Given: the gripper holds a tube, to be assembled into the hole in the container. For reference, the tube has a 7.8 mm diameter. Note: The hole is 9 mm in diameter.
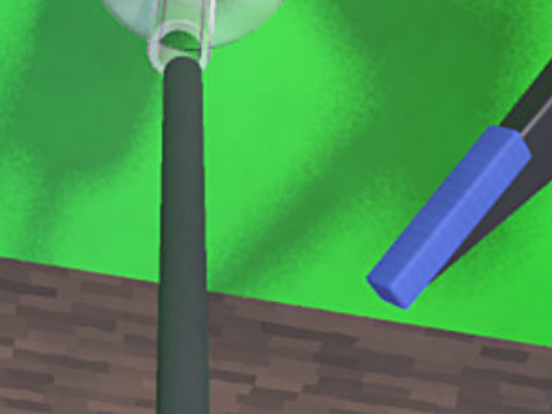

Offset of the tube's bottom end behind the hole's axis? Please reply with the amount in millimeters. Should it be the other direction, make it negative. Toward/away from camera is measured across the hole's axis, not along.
1.3
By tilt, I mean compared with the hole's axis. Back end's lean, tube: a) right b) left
a
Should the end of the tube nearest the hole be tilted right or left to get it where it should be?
right
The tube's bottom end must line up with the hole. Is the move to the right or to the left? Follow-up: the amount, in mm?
left, 1.2 mm
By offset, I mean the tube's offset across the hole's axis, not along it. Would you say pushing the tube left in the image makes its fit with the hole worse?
No
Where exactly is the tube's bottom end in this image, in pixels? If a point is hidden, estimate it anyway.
(182, 74)
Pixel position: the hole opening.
(179, 51)
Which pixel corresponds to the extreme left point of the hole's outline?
(156, 48)
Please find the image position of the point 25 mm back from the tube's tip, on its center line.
(182, 147)
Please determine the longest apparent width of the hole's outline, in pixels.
45 px
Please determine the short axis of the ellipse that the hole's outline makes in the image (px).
42 px
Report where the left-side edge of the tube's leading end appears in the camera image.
(163, 72)
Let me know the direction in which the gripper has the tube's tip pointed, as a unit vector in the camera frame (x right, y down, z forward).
[0.00, -0.77, 0.64]
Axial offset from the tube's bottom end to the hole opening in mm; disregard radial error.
6.0 mm
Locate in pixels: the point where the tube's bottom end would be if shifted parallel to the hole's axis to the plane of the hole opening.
(184, 58)
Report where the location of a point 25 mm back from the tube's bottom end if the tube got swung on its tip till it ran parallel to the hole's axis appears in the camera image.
(175, 147)
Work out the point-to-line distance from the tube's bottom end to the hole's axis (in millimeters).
1.8 mm
